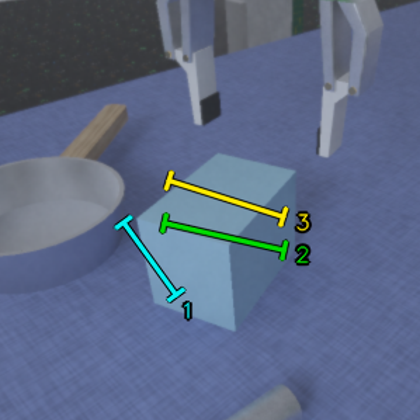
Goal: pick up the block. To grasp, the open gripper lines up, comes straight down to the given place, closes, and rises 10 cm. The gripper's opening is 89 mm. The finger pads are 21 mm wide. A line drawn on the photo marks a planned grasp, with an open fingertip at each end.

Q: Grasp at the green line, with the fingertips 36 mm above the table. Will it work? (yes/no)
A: yes
